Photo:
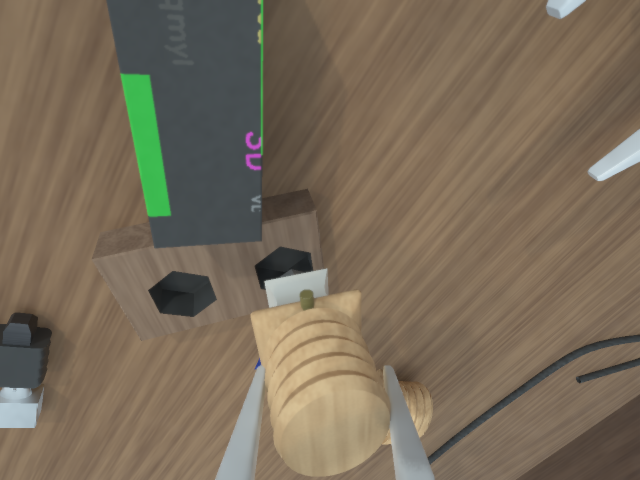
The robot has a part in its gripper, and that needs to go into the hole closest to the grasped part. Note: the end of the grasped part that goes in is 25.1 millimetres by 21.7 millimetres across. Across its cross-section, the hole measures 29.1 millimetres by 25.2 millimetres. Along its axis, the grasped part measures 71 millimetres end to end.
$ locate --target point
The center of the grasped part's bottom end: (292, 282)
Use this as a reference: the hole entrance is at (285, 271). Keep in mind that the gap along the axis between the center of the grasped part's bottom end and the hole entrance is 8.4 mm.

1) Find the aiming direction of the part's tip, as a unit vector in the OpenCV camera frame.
[-0.25, -0.58, 0.78]
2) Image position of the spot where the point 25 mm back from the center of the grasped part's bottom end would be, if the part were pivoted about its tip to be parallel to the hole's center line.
(304, 325)
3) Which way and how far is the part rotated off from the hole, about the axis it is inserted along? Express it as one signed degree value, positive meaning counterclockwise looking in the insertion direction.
-3°
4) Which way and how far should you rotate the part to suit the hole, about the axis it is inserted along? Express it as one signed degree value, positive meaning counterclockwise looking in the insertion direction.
+3°
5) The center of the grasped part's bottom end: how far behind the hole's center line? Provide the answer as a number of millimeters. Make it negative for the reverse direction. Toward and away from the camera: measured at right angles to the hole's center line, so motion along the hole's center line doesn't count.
-0.2
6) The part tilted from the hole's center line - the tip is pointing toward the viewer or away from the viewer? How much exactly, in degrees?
1° away
